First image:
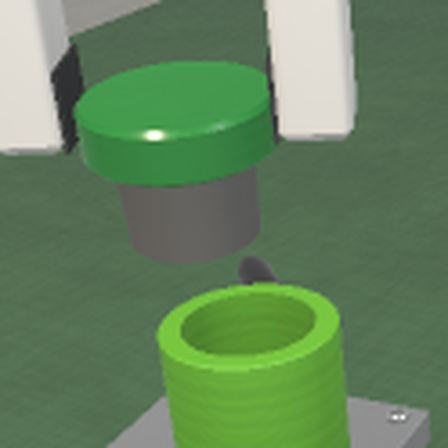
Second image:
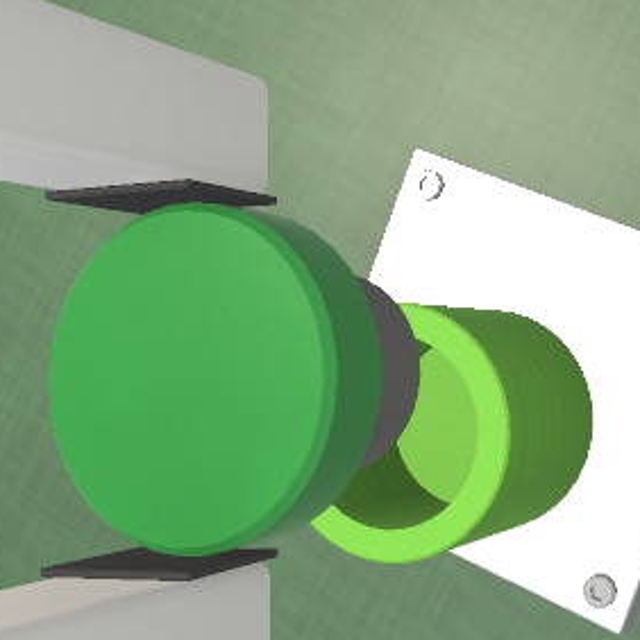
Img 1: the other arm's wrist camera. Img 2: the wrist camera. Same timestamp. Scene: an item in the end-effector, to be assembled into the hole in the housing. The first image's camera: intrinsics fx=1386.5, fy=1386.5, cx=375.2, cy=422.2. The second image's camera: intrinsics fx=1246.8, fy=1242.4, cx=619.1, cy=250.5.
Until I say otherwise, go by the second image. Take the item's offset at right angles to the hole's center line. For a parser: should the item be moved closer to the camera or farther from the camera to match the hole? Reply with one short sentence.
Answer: It should be moved farther from the camera.
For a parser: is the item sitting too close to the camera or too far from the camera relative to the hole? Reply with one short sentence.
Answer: It is too close to the camera.
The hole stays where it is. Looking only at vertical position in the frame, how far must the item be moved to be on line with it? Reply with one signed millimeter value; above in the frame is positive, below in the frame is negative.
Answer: -8.5 mm
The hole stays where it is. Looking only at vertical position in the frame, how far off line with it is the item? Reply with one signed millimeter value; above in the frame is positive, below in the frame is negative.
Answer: +8.5 mm
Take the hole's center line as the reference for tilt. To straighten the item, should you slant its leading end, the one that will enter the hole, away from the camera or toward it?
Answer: away
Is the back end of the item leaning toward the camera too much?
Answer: No
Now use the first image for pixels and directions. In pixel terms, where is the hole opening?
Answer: (248, 323)
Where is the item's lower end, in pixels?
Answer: (195, 232)
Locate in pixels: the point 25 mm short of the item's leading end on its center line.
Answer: (177, 112)
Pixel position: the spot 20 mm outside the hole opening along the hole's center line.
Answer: (237, 232)
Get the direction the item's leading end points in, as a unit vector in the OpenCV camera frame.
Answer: [0.06, 0.83, 0.56]
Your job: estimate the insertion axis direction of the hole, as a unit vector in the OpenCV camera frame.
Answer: [0.06, 0.85, 0.52]
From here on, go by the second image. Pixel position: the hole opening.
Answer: (388, 431)
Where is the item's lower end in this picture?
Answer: (332, 372)
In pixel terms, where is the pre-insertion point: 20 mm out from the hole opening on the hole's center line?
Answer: (312, 441)
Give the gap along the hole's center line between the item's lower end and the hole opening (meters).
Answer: 0.0192 m
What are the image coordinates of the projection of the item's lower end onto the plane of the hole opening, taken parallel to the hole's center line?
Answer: (403, 370)
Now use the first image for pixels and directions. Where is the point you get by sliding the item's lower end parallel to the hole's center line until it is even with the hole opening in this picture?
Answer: (207, 319)
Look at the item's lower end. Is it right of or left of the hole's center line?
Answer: Left
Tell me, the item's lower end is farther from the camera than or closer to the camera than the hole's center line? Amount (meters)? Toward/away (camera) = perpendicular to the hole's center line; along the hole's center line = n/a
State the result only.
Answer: Farther, 0.0040 m
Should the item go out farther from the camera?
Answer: No
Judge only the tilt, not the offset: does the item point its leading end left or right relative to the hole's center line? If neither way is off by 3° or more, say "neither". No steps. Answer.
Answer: neither
